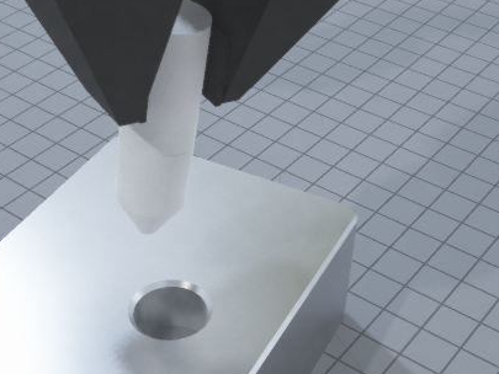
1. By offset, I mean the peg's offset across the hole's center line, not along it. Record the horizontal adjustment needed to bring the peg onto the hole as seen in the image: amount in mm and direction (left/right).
4.2 mm right
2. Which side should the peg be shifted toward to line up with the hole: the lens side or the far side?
the lens side
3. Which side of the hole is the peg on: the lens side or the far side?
the far side
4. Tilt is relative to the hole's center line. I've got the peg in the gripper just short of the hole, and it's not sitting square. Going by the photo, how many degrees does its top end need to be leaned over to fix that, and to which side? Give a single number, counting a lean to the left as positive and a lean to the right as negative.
8°
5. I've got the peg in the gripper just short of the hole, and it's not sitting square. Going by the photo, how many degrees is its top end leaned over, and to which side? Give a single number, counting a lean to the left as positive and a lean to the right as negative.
-8°
